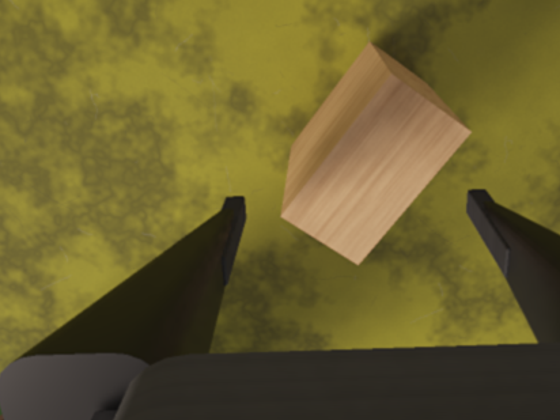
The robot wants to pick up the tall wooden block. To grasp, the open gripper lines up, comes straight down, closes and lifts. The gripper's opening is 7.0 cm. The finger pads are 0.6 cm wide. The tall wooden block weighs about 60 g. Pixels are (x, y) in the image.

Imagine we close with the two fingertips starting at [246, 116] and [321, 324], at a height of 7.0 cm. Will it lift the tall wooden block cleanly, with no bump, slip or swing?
No.
